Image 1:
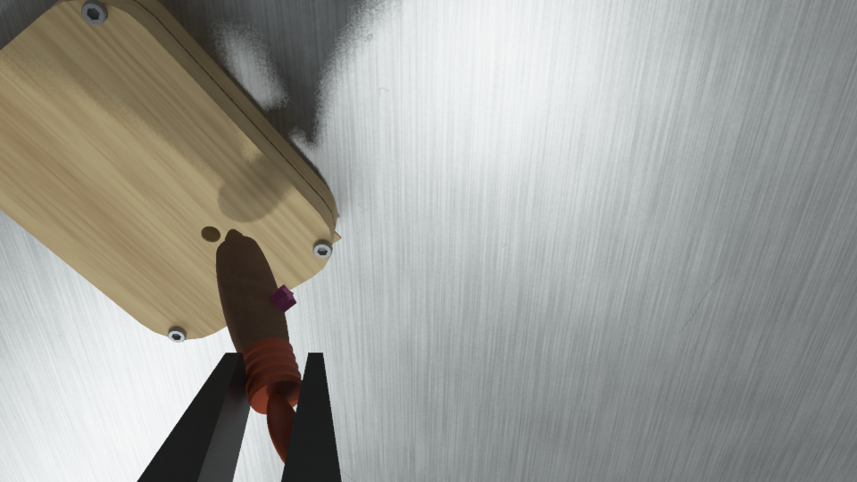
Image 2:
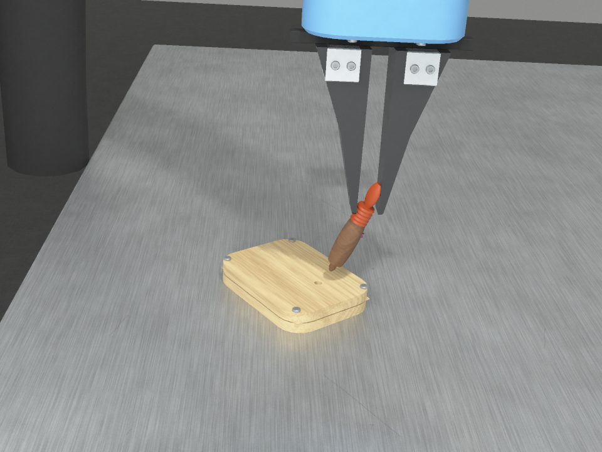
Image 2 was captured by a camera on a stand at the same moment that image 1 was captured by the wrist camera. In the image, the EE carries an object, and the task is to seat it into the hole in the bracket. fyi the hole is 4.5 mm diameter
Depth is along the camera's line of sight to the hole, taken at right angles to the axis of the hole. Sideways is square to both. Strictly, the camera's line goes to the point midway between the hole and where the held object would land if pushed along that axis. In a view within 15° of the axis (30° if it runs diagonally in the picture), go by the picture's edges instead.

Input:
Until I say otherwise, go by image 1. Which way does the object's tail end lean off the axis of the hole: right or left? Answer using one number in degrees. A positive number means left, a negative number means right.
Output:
-22

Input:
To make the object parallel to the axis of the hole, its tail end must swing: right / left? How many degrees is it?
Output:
left, 22 deg

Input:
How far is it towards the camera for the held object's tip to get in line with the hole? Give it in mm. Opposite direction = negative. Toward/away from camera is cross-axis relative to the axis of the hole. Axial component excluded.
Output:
-7.2
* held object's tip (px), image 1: (232, 232)
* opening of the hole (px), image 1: (210, 234)
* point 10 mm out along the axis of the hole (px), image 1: (200, 260)
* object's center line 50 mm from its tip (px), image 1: (280, 409)
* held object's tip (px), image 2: (330, 270)
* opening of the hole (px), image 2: (318, 282)
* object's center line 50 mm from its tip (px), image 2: (368, 202)
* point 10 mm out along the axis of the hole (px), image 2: (319, 267)
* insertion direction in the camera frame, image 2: [-0.06, 0.90, 0.43]
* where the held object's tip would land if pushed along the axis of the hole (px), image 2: (329, 279)
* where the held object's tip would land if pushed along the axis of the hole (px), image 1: (237, 217)
